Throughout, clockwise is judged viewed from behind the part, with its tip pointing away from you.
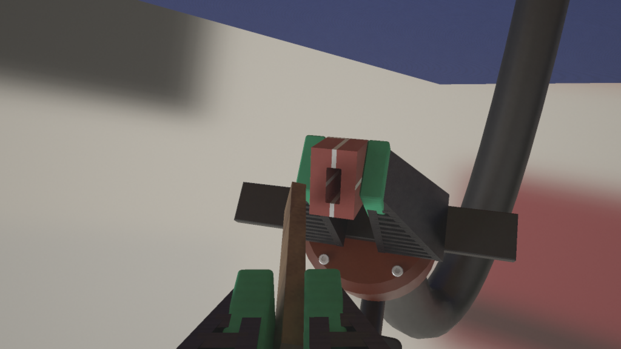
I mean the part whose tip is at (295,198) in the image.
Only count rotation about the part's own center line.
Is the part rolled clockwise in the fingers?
Yes
